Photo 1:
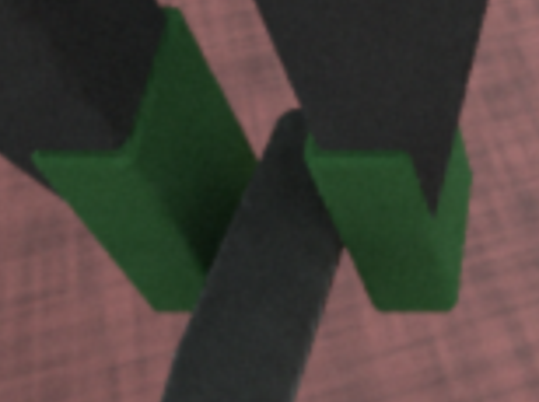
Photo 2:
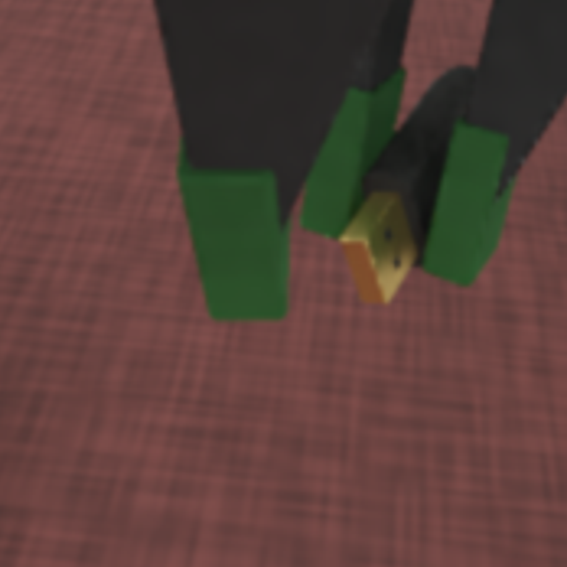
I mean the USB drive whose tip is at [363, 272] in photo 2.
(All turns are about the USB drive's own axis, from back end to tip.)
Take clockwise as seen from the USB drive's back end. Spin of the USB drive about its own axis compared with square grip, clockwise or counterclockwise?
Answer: Clockwise
